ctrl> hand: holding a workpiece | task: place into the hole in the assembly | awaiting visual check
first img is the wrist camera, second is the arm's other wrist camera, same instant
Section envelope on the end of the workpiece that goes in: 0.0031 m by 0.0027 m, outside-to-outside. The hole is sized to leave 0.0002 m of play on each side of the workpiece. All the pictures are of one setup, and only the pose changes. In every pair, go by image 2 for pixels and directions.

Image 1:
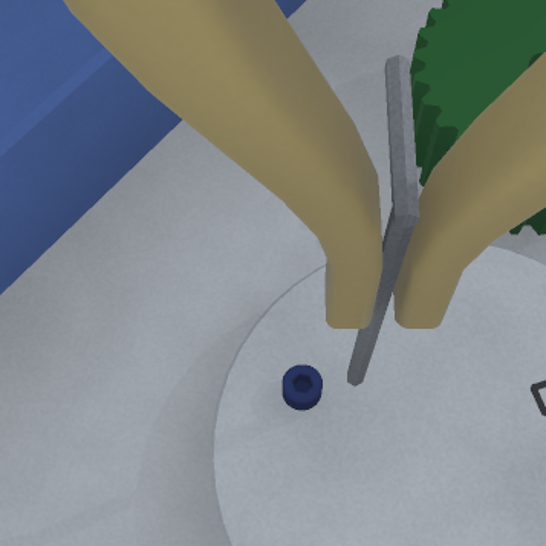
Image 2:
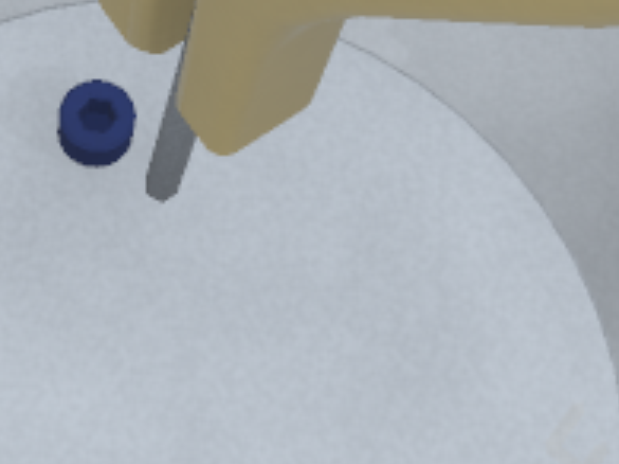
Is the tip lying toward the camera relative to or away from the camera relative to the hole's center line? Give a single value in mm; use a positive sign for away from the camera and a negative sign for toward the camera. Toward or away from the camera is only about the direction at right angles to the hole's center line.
-5.8
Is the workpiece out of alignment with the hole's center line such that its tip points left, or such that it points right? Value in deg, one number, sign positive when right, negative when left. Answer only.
-1.0

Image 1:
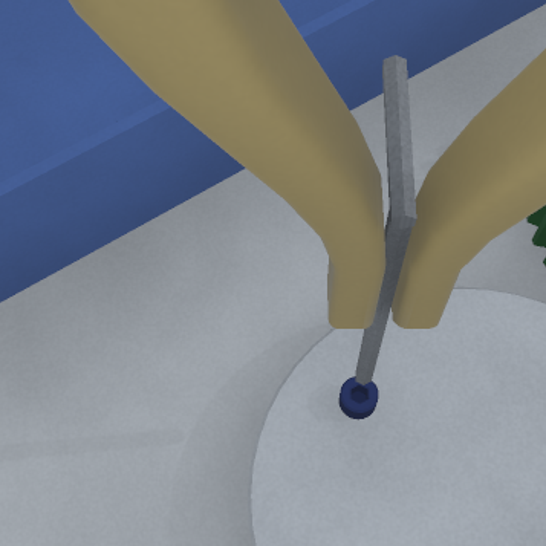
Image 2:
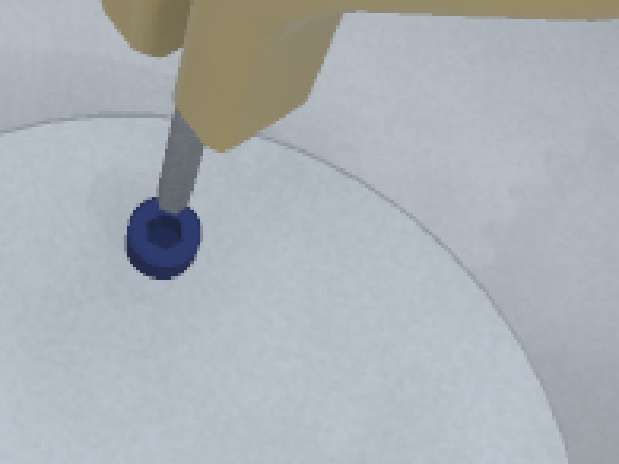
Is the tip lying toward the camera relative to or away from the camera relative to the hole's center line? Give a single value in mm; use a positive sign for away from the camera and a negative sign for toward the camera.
0.0
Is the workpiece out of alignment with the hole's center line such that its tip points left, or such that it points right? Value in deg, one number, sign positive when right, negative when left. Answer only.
0.0

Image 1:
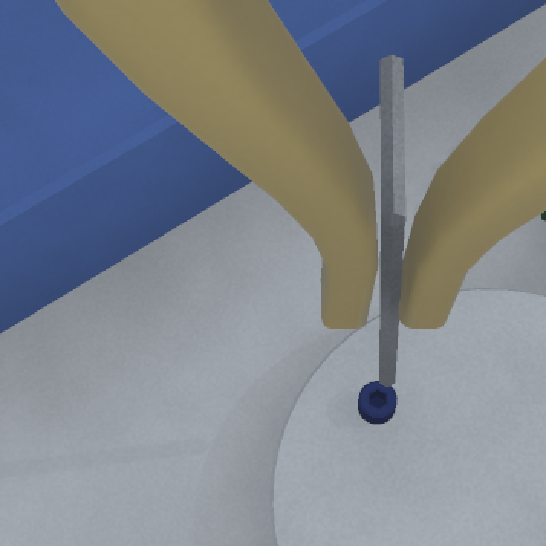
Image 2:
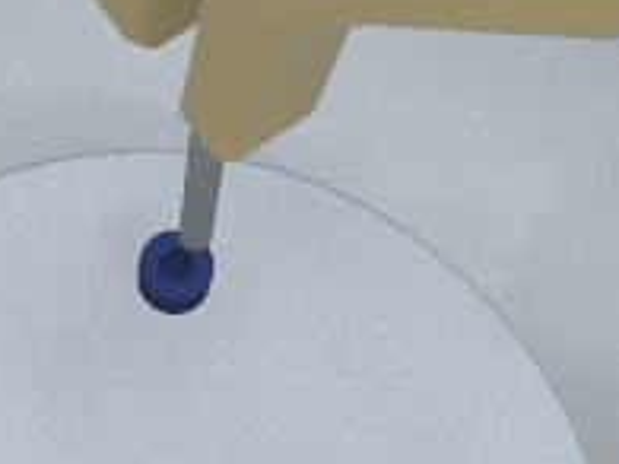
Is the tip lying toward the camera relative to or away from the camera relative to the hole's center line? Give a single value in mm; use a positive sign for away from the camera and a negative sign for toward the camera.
-0.5
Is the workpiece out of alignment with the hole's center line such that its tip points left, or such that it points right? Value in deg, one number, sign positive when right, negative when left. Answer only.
+1.6

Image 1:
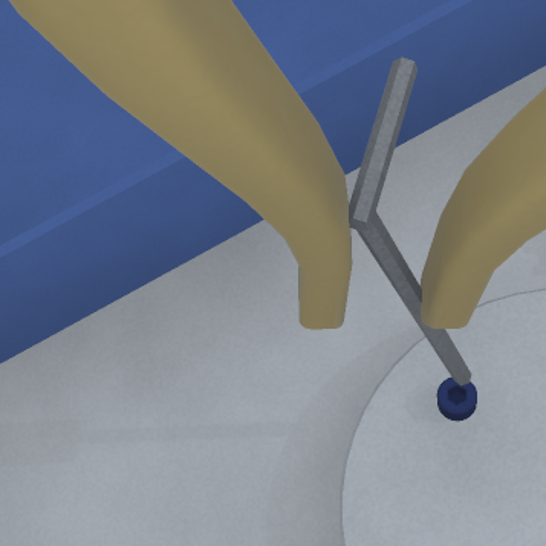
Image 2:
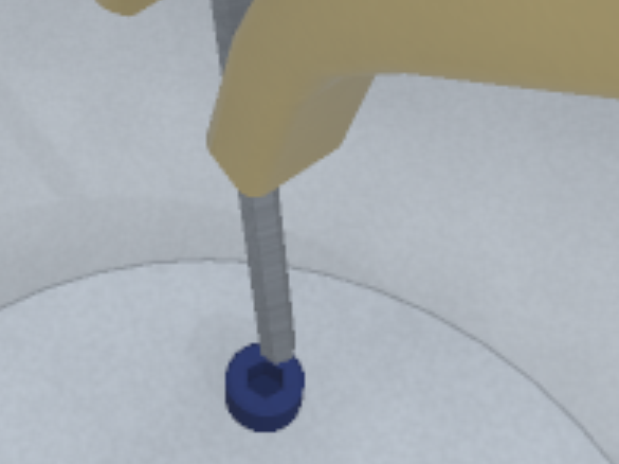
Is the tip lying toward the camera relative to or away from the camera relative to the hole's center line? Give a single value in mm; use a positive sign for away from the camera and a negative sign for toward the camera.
-0.6
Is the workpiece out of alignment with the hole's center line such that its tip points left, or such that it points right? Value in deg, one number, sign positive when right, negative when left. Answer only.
+7.3
